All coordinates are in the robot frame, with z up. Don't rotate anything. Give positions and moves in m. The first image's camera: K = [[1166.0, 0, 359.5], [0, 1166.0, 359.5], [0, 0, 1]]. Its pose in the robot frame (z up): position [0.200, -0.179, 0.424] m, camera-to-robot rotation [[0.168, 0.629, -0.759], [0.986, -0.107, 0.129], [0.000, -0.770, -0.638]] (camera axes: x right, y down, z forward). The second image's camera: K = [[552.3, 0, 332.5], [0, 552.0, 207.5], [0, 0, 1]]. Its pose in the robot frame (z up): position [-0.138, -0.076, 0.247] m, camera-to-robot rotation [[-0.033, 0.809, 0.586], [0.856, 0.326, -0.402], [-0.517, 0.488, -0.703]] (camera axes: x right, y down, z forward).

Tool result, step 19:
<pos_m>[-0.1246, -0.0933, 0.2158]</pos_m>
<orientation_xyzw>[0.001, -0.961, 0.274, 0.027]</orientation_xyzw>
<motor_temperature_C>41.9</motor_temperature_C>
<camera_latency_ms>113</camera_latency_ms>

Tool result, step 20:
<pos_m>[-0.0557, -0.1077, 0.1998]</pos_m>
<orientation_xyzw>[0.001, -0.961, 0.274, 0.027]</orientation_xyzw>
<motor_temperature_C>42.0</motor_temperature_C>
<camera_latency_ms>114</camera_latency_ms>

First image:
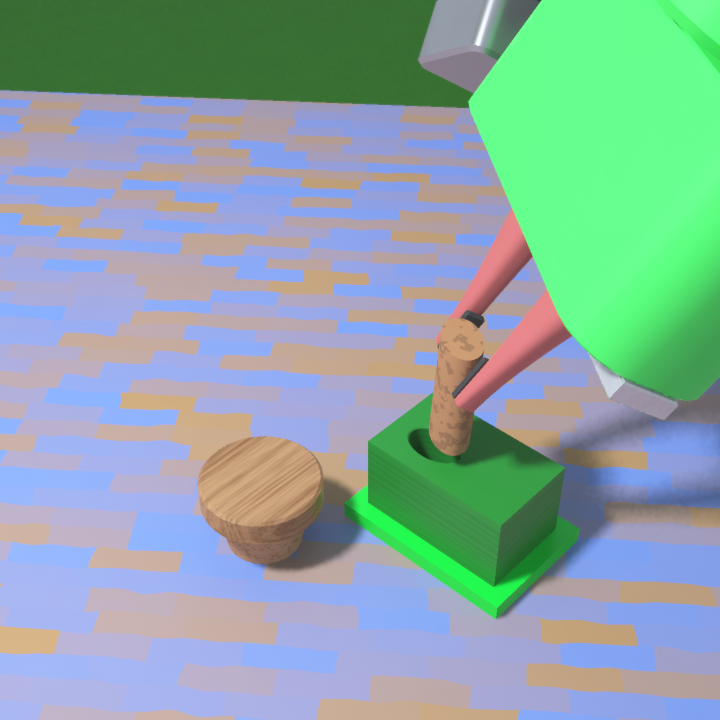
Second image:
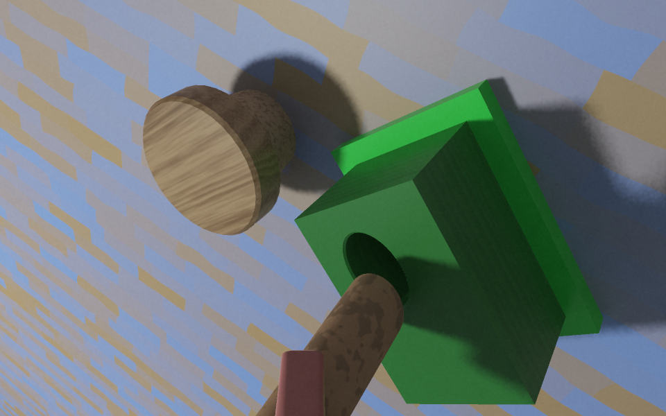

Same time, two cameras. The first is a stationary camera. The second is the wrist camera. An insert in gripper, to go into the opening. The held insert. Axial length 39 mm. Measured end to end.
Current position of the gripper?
[-0.0557, -0.1077, 0.1998]

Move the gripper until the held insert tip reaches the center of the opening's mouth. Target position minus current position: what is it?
[-0.0028, -0.0036, -0.0066]
